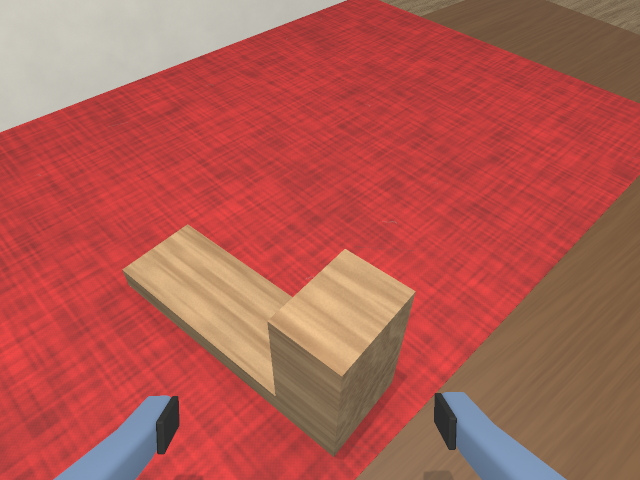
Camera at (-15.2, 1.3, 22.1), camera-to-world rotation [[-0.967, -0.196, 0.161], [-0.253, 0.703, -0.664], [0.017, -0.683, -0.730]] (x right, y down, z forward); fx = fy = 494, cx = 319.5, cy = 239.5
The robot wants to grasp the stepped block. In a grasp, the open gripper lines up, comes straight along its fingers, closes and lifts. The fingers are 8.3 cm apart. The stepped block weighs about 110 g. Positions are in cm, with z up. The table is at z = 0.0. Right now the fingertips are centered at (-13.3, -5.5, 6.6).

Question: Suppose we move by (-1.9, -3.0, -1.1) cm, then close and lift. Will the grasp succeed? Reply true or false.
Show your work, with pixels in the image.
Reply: Open fingertips: (268, 360) and (488, 357)
Their height above the table: 5.5 cm
Way in: clear.
The fingers overlap it by 2.4 cm from their tips.
They only catch its edge, so the first finger pushes it aside.
Answer: false
